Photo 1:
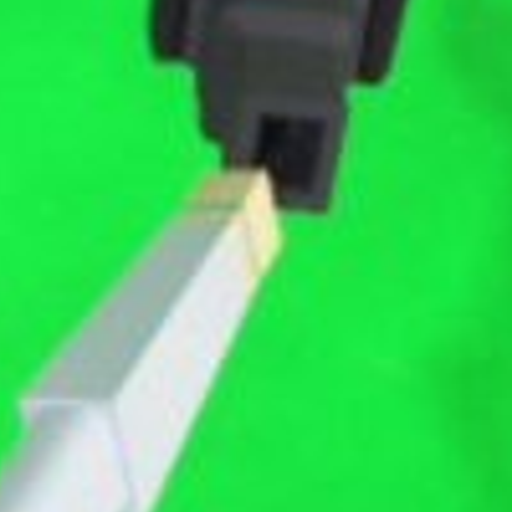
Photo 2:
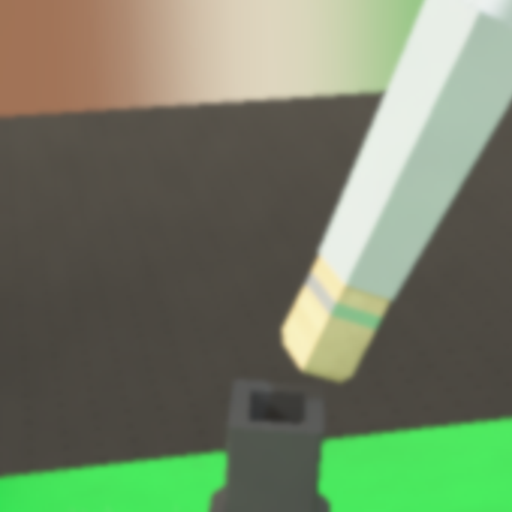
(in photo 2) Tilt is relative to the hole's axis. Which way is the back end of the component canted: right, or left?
It's canted right.
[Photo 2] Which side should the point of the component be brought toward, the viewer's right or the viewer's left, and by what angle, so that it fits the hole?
The viewer's right, 21°
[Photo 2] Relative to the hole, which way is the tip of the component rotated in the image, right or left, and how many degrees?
Left, 21 degrees
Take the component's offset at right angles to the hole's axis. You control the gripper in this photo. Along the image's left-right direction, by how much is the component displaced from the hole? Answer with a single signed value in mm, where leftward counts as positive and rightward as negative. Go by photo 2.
-2.6 mm
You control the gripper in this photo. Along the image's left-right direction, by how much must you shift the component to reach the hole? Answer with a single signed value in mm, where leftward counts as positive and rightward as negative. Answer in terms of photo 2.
+2.6 mm
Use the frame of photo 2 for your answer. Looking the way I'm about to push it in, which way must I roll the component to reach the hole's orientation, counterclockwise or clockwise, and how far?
Clockwise, 21°.
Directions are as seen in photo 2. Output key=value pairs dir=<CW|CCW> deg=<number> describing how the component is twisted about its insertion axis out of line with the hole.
dir=CCW deg=21
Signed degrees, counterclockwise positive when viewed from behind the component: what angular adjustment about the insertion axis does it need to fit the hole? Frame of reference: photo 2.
-21
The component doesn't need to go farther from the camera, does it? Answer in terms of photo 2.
No, it doesn't.
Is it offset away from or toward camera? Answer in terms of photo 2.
Away
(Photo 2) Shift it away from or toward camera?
Toward
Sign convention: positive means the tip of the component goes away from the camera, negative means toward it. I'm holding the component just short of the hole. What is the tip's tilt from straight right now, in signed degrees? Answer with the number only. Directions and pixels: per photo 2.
-4
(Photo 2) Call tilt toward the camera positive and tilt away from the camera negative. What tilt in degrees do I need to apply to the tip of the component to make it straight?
-4°
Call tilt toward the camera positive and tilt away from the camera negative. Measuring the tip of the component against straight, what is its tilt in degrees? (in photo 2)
+4°
